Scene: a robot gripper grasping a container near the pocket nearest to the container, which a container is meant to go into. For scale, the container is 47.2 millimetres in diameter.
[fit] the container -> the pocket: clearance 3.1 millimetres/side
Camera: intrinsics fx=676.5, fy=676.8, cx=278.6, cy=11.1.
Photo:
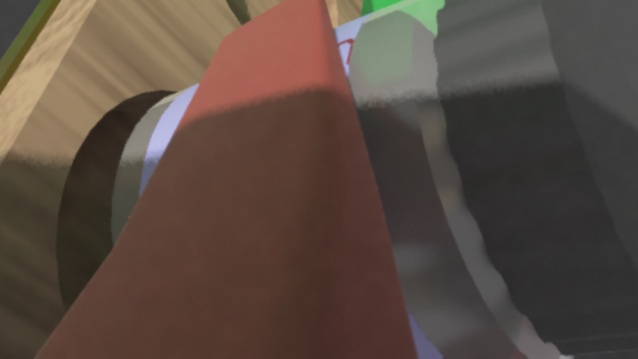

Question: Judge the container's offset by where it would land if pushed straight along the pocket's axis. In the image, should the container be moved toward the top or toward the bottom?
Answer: Bottom
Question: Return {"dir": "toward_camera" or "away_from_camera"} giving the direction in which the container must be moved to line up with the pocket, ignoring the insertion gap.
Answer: {"dir": "toward_camera"}
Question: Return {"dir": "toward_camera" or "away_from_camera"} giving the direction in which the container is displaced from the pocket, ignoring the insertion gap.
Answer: {"dir": "away_from_camera"}
